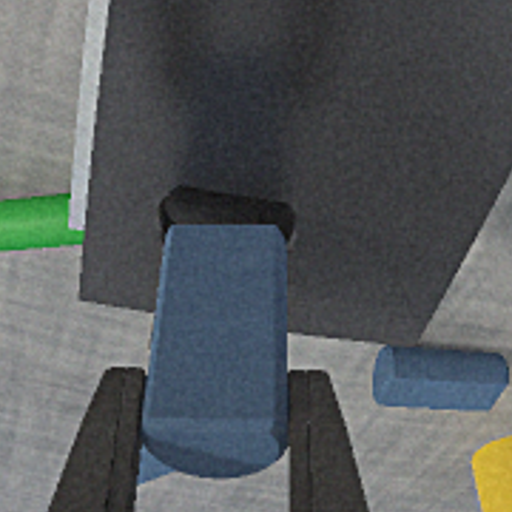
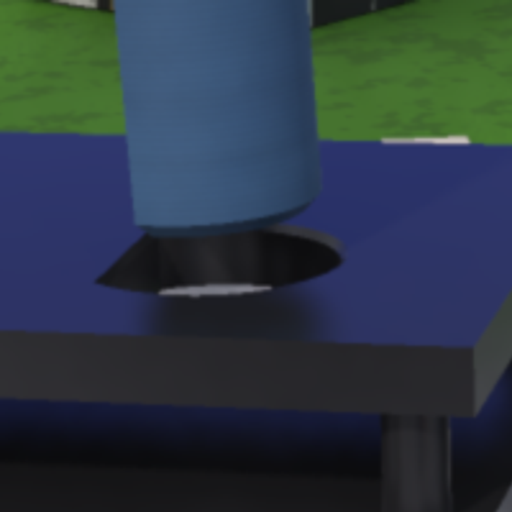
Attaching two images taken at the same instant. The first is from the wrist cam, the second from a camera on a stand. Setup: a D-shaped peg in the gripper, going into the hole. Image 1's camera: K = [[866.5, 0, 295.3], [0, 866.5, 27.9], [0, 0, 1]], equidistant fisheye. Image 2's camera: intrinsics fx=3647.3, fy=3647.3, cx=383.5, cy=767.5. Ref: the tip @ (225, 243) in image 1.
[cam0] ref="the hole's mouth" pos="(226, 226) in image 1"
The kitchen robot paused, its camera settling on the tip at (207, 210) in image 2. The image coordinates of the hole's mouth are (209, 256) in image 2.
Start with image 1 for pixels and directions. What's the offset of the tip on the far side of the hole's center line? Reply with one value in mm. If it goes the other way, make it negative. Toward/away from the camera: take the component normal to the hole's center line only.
0.0
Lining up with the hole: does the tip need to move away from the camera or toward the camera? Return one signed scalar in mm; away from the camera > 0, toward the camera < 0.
0.0
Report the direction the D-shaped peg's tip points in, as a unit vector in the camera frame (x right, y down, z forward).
[-0.01, -0.53, 0.85]
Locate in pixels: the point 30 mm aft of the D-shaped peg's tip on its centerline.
(215, 417)
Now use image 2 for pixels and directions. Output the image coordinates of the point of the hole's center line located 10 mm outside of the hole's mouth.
(203, 127)
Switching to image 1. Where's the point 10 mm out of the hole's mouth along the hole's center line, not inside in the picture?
(223, 277)
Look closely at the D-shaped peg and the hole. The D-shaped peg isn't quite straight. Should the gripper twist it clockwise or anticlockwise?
clockwise
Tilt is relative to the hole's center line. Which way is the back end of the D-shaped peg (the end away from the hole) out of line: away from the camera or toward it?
Toward it
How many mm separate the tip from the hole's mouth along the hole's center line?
3.6 mm
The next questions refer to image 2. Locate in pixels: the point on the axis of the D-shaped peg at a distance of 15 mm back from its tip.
(190, 13)
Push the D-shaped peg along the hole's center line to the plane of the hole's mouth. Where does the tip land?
(209, 256)
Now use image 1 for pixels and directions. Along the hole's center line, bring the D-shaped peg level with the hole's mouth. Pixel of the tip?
(227, 225)
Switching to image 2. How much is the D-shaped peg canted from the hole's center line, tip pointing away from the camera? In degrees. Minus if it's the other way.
-1
